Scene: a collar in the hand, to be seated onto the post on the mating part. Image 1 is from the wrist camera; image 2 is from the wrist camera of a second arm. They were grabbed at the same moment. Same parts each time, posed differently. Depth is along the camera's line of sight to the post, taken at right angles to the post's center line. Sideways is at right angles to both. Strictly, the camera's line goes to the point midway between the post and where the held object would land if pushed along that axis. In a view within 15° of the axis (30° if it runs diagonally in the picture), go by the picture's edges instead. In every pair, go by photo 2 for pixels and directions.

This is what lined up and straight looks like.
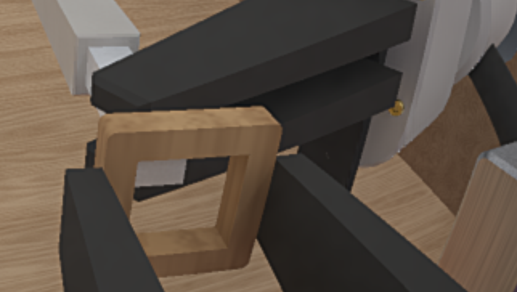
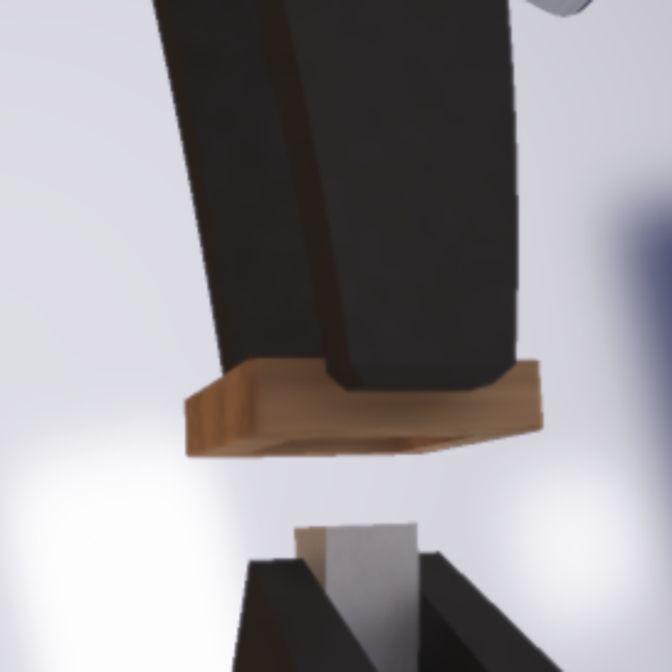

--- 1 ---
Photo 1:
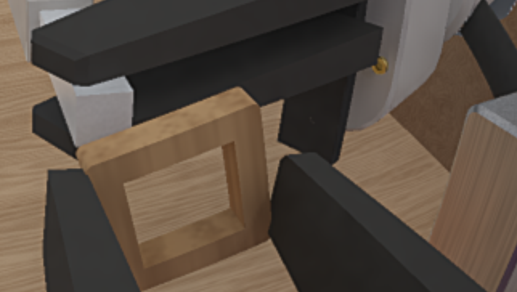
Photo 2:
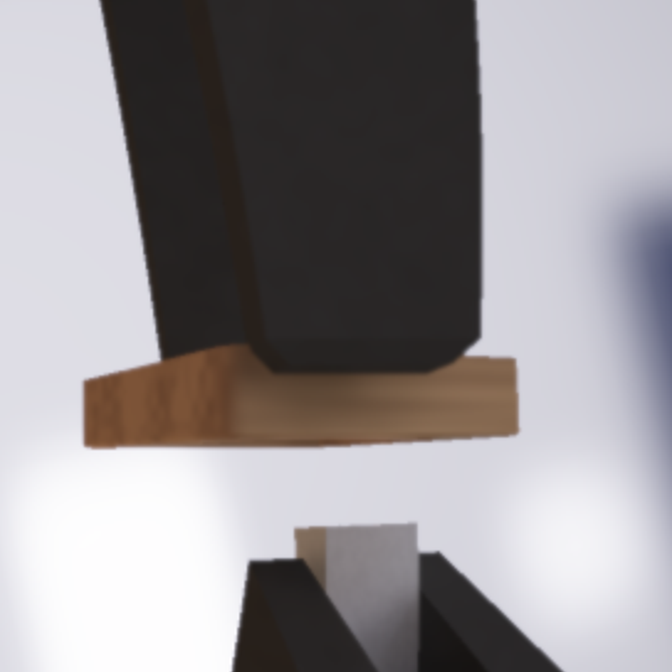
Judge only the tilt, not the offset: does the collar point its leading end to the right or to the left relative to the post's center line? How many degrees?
1 degree left

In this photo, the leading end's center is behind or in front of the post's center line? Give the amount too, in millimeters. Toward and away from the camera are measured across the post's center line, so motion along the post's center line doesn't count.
13.2 mm in front

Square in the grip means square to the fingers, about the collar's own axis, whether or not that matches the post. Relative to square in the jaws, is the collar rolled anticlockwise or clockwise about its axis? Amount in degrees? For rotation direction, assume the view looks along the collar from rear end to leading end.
18 degrees anticlockwise

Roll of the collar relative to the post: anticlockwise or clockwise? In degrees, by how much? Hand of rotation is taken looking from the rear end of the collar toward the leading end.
16 degrees anticlockwise

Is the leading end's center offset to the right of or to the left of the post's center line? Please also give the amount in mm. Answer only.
5.4 mm left

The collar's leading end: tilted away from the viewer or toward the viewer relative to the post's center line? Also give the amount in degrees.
3 degrees away
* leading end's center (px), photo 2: (292, 443)
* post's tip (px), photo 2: (354, 525)

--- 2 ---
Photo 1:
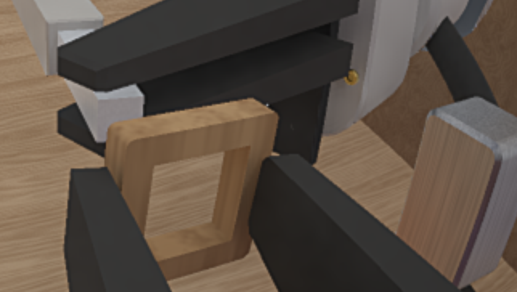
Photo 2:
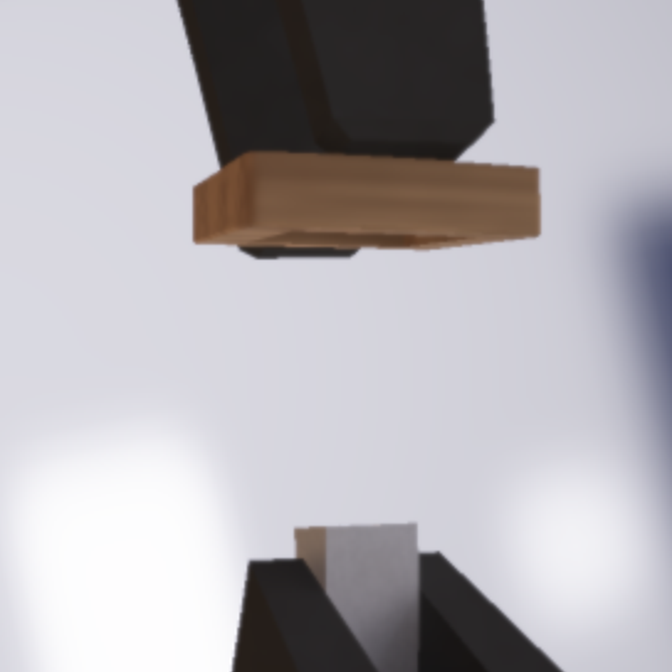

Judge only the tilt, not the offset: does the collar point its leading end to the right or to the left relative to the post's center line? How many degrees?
5 degrees left

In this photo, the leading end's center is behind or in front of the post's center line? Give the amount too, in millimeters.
1.5 mm in front

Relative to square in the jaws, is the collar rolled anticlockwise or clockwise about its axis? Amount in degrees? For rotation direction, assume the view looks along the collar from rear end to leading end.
0 degrees

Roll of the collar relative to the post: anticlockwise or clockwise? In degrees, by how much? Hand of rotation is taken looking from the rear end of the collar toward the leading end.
2 degrees clockwise

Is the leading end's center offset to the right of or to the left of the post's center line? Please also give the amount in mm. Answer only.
1.4 mm right

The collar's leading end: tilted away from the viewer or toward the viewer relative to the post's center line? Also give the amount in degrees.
12 degrees away
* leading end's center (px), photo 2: (354, 239)
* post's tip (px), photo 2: (354, 525)

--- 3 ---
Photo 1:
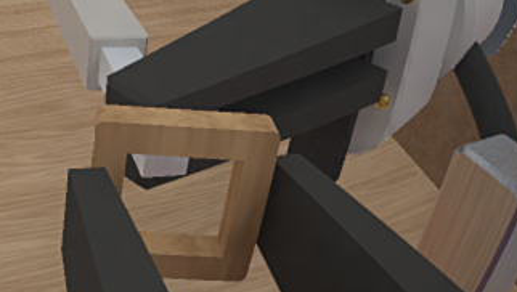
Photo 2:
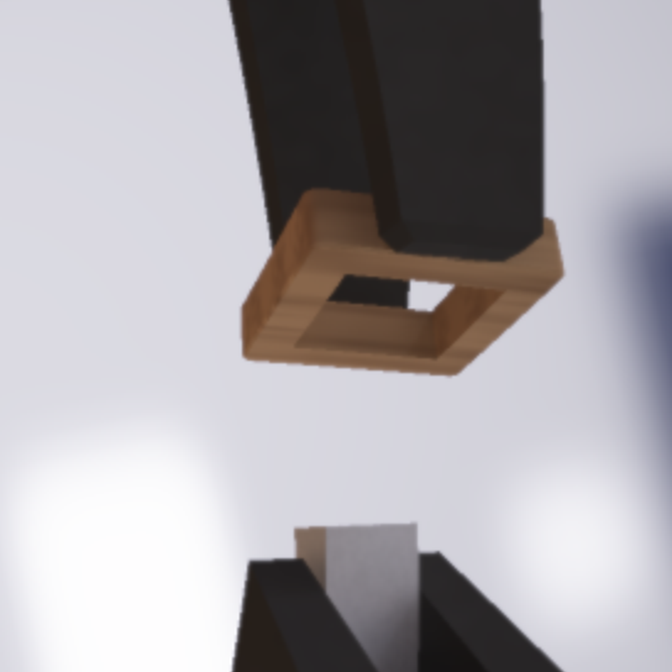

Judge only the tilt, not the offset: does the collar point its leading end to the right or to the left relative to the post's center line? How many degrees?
1 degree right

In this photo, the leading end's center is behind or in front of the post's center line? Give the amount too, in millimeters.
9.2 mm behind

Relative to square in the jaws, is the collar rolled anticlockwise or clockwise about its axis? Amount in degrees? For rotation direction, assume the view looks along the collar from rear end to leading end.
0 degrees

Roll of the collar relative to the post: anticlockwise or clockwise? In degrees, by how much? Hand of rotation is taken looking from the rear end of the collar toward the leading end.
0 degrees

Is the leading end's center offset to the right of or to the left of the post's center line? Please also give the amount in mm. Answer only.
5.2 mm right

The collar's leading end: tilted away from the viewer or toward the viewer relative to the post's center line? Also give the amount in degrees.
14 degrees toward
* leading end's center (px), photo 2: (395, 320)
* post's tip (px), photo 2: (354, 525)

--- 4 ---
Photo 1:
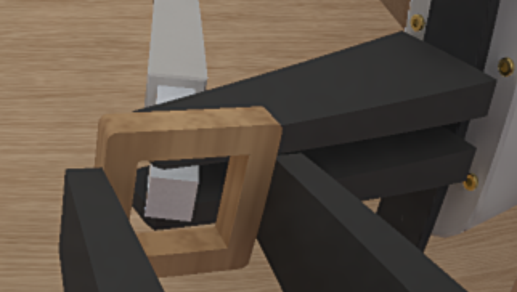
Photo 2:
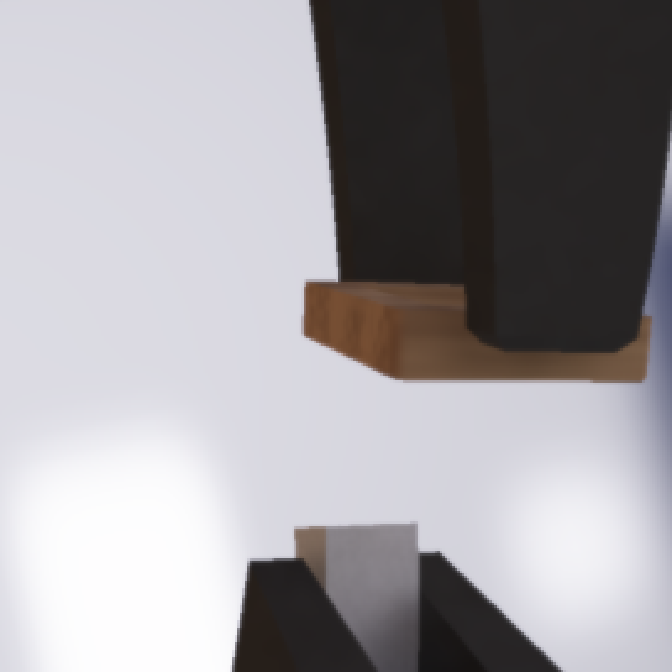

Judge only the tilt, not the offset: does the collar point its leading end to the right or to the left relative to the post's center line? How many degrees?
8 degrees left

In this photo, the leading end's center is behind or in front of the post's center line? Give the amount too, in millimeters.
6.4 mm behind

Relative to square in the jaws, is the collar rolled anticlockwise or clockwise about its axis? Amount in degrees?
0 degrees

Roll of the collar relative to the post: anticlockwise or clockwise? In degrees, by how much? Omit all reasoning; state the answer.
1 degree clockwise

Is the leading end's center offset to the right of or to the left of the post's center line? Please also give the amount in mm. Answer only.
11.9 mm right

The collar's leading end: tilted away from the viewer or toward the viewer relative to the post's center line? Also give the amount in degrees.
17 degrees away
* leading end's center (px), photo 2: (465, 357)
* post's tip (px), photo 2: (354, 525)
